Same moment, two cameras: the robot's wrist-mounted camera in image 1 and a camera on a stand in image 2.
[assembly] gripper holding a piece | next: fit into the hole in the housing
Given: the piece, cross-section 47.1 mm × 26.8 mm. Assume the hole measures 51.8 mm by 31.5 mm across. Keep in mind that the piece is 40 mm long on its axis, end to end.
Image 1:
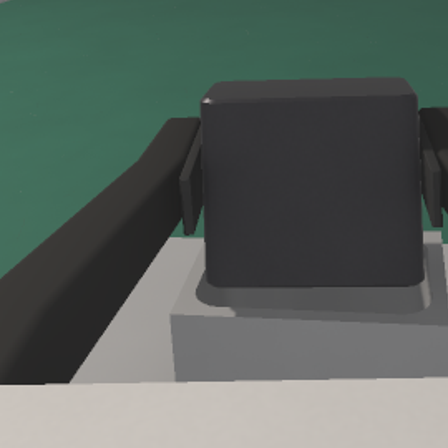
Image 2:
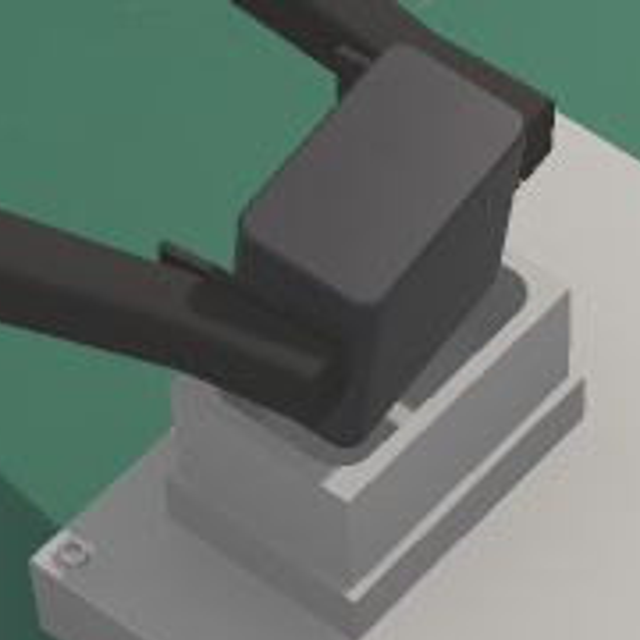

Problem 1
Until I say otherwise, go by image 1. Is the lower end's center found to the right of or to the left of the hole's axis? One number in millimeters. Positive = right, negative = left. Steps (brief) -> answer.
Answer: Lower end at (314, 264), hole at (315, 269)
Gap along the axis ≈ 2.4 mm
Pushed straight in, it lands at (315, 274)
Its miss has a component of 0.7 px left
Scale that way ≈ 4.37 px/mm
Offset = 0.7 / 4.37 = 0.2 mm
Answer: -0.2
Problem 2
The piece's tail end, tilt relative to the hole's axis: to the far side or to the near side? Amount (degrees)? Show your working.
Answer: If it were straight, the piece would be seen about 60° from end-on
It's seen about 69° from end-on
Its tail end leans 69 - 60 = 9° to the far side, so its lower end points to the near side
Answer: far side, 9°
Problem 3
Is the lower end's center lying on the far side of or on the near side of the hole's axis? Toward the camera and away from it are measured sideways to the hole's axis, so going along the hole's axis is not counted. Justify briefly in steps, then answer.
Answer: Image 1: lower end at (314, 264), hole at (315, 269)
Image 2: lower end at (363, 320), hole at (372, 335)
Let g be the gap along the axis, d the offset away from image 1's camera, and s the offset to the right in image 1
s ≈ -0.1 mm
In image 1 it looks 1.2 mm out along the axis: 0.86 g + 0.5 d = 1.2
In image 2 it looks -1.4 mm across the axis (right is positive): 0.83 d - 0.56 s = -1.4
Solving: g = 2.4 mm, d = -1.8 mm
Answer: near side
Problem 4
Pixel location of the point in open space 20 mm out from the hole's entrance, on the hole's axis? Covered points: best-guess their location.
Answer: (310, 187)
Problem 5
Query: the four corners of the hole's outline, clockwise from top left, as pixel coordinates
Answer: (220, 233), (427, 237), (433, 315), (188, 305)
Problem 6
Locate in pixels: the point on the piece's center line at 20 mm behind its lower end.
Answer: (311, 175)
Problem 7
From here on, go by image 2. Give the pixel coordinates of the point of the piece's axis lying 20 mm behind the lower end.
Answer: (373, 248)
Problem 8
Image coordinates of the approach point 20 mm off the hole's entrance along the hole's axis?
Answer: (368, 253)
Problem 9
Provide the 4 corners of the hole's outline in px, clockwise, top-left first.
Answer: (197, 383), (398, 198), (543, 288), (345, 479)
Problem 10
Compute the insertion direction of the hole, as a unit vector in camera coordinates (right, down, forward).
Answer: [-0.04, 0.49, 0.87]
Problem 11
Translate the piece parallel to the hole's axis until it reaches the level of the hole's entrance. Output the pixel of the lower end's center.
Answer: (363, 330)
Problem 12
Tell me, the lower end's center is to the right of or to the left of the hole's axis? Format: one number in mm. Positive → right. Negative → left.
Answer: -1.4
